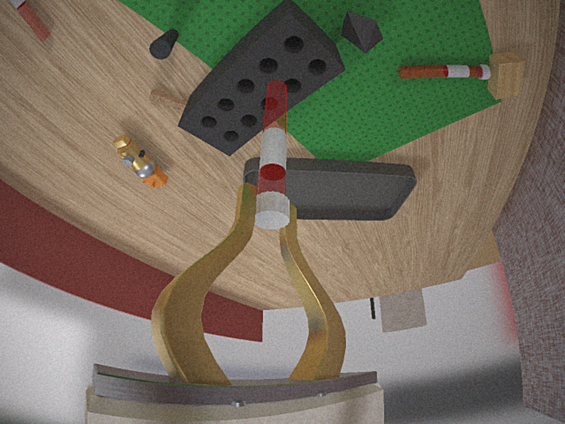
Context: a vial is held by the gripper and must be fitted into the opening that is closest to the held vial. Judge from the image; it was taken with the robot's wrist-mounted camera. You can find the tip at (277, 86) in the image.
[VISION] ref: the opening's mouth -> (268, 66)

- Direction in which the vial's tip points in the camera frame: [0.01, -0.85, 0.53]
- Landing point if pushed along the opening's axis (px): (277, 69)

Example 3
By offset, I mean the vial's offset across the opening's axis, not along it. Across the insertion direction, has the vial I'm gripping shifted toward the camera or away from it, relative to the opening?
It has shifted away from the camera.

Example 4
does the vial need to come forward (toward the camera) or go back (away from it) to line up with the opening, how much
forward, 2.0 mm

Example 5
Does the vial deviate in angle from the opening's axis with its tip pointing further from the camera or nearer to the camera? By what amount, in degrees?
1° further

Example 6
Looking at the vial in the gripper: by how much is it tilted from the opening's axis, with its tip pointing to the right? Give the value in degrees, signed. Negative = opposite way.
1
